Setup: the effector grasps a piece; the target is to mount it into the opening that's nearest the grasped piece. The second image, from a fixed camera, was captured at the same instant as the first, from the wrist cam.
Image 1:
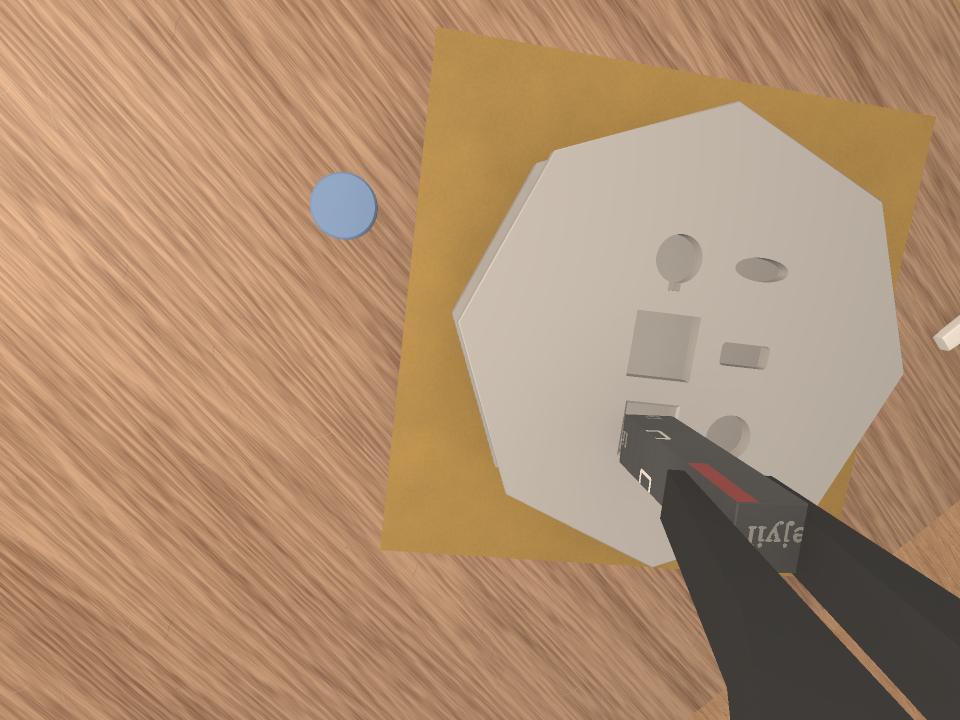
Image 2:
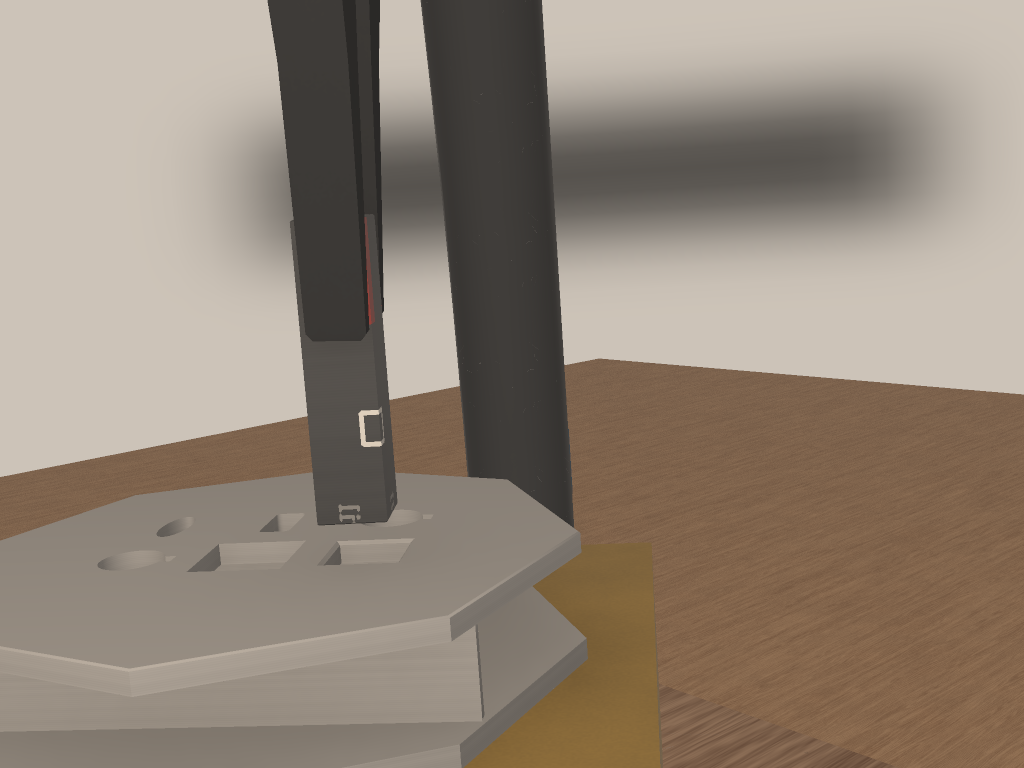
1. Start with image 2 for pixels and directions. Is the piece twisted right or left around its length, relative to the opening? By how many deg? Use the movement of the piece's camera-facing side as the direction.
right, 3°

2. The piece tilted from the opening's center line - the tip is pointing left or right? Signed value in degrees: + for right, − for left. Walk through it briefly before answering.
Tip at (358, 514)
30 mm back along its center line: (346, 372)
If it were straight, that would be at (345, 372)
The difference has a component of 0.5 px right
At about 4.93 px/mm, that's 0.5 / 4.93 = 0.1 mm
Its tail end leans asin(0.1 / 30) = 0° that way
Answer: 0

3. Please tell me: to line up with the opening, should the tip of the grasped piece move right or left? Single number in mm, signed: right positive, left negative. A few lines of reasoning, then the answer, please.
Tip at (358, 514), opening at (367, 551)
Gap along the axis ≈ 9.5 mm
Pushed straight in, it lands at (362, 558)
Its miss has a component of 5.1 px left
Scale that way ≈ 4.76 px/mm
Offset = 5.1 / 4.76 = 1.1 mm
Answer: 1.1

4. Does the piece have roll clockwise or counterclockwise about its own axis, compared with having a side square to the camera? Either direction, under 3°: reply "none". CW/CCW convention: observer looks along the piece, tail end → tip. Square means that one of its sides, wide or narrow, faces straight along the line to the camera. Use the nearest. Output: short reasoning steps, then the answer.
Across its tip, its midline runs from (324, 516) to (392, 512)
Square to the camera, that would run from (323, 518) to (393, 511)
So it's rolled about 11° clockwise
Answer: clockwise

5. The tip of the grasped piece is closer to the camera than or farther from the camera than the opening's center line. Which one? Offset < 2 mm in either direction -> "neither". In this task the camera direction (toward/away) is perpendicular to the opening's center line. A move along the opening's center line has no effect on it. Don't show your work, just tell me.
closer

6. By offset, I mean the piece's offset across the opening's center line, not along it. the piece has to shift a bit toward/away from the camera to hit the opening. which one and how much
away, 4.7 mm

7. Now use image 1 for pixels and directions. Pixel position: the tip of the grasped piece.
(645, 438)

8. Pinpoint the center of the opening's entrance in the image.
(648, 430)

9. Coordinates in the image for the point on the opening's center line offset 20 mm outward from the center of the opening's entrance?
(676, 451)

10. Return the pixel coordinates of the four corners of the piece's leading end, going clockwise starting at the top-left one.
(624, 413), (672, 416), (666, 463), (618, 461)

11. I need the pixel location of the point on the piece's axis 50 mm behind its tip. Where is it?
(735, 512)

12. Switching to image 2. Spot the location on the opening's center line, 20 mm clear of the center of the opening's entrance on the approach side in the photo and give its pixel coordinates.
(358, 460)

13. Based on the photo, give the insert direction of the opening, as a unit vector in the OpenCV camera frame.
[0.07, 0.99, 0.16]

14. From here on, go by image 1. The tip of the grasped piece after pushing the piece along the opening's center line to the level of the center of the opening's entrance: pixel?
(633, 429)

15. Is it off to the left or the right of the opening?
left

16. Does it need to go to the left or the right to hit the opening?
right
